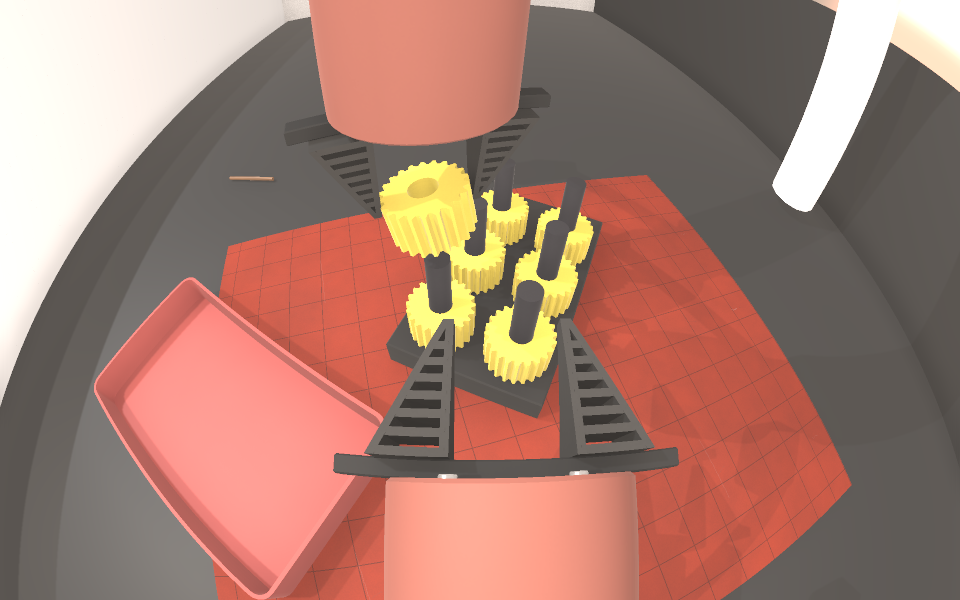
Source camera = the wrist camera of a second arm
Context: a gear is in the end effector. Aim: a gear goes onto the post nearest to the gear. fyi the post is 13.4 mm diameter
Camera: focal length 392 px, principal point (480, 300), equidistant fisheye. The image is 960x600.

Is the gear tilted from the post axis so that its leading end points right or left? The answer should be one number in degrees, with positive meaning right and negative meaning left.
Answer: 10.1
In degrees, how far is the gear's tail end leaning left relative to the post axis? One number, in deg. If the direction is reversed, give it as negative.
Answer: 10.1
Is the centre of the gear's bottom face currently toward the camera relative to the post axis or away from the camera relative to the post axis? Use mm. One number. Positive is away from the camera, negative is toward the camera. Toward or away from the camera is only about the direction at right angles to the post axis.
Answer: 2
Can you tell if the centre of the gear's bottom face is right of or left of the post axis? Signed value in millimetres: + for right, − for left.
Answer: 0
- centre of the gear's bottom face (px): (434, 225)
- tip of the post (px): (437, 258)
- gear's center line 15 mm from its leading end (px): (426, 201)
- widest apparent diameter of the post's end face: 27 px
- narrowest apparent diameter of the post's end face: 19 px
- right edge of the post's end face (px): (450, 258)
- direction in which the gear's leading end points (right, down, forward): [0.14, 0.57, 0.81]
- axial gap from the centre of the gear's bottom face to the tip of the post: 21 mm
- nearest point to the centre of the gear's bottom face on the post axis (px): (435, 228)
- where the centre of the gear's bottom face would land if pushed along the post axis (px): (436, 256)
